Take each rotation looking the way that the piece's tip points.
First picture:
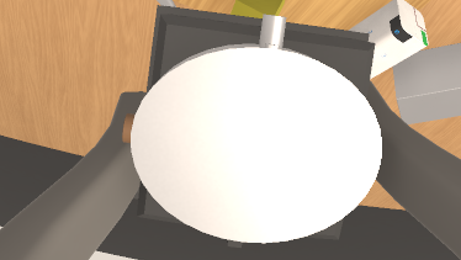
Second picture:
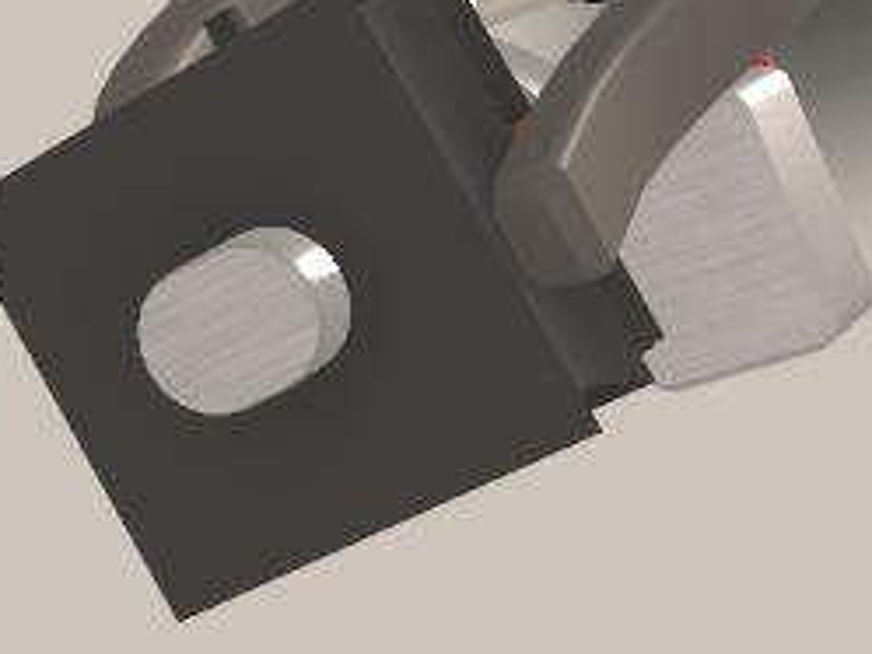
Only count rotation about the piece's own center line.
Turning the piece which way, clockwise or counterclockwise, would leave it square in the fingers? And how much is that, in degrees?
10° counterclockwise
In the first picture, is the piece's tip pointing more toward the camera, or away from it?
away
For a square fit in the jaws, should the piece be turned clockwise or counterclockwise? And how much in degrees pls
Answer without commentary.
10° counterclockwise
